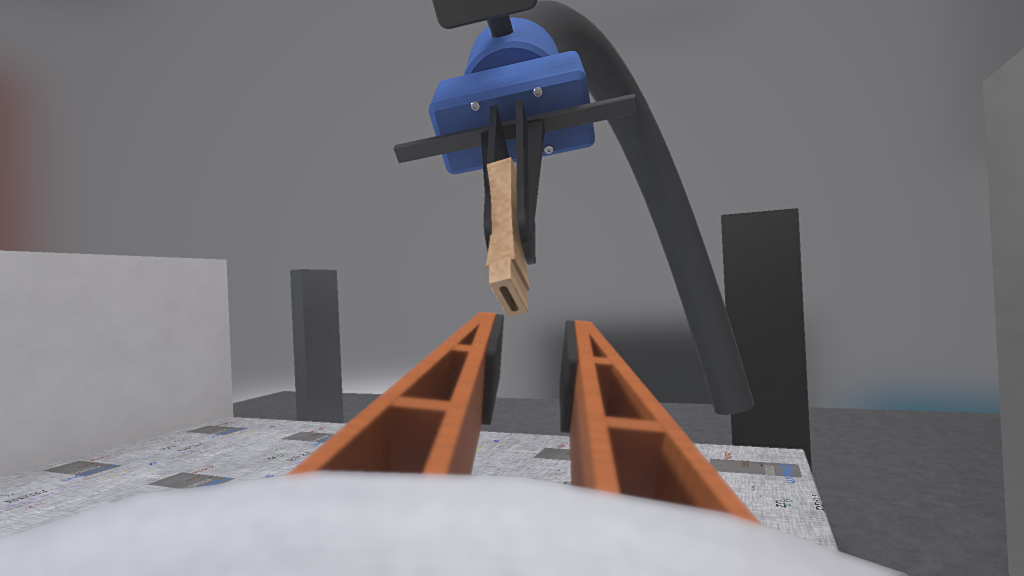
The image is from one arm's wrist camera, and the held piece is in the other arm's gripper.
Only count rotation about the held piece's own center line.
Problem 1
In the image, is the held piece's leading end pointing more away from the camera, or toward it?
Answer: Toward
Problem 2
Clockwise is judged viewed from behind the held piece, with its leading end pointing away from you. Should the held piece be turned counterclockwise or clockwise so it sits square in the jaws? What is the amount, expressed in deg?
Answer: 6.9 degrees counterclockwise
